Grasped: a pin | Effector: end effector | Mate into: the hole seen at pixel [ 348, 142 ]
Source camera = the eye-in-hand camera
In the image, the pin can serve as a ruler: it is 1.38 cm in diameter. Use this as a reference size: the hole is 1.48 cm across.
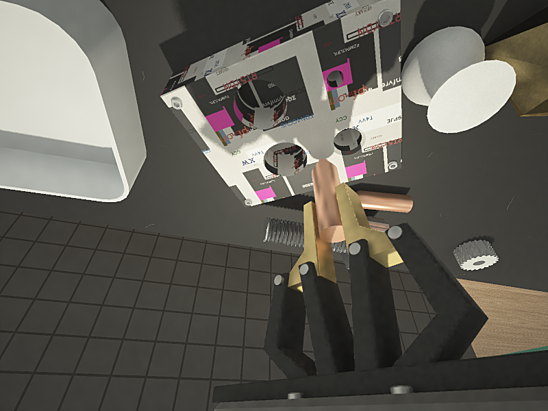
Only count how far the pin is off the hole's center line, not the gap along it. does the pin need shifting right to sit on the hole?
yes
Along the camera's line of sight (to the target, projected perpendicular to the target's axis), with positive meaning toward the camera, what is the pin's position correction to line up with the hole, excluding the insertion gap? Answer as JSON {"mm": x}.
{"mm": 7}
